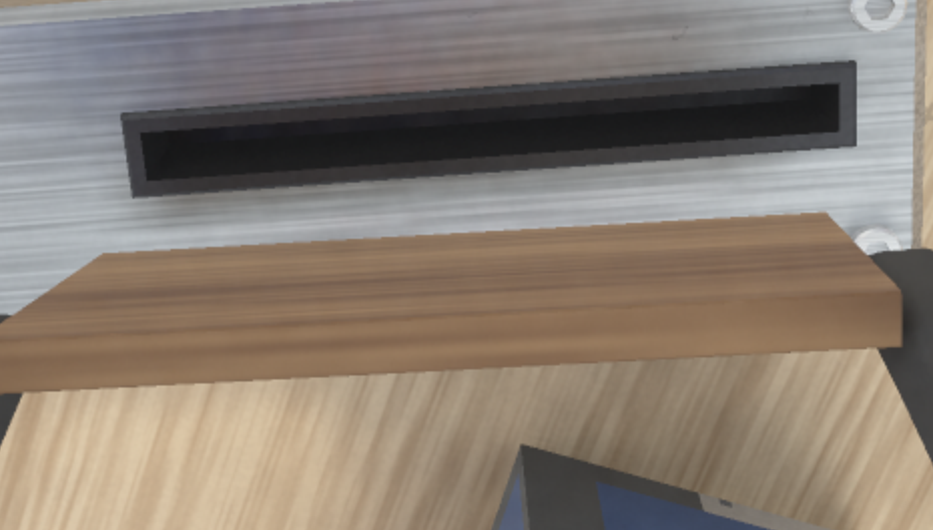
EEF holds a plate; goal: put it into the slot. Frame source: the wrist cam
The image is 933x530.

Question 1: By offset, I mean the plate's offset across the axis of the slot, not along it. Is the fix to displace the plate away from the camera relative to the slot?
No
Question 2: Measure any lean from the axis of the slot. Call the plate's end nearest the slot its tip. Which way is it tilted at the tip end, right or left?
right
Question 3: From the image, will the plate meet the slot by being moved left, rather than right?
No
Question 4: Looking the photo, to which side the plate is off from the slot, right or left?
Left
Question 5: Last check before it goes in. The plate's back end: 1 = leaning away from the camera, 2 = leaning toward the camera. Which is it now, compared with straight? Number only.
2
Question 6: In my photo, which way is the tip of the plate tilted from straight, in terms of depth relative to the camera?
Away from the camera
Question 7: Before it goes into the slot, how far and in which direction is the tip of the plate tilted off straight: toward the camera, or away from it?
8° away from the camera
